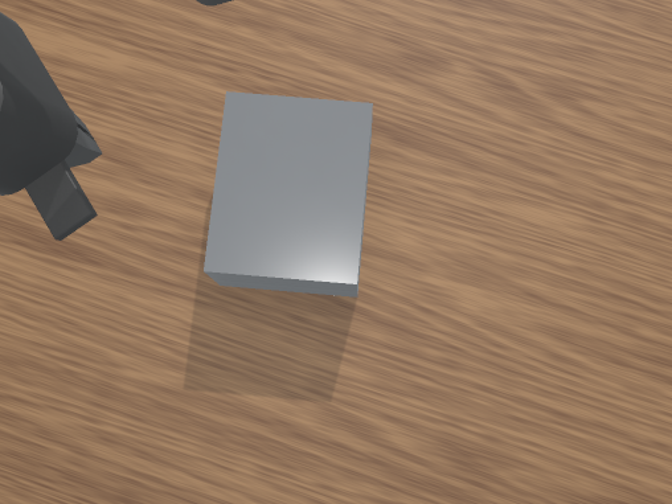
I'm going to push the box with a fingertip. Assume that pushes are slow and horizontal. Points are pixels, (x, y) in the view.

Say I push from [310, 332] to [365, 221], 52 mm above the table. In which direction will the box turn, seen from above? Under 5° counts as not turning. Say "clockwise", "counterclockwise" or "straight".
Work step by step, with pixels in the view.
In the view, it goes mostly up.
The center of mass is at [293, 197]. Projected to the push's height, it's at [291, 190].
The push's line passes right of the center of mass.
Pushing up, right of the center of mass, turns it counterclockwise.
Answer: counterclockwise
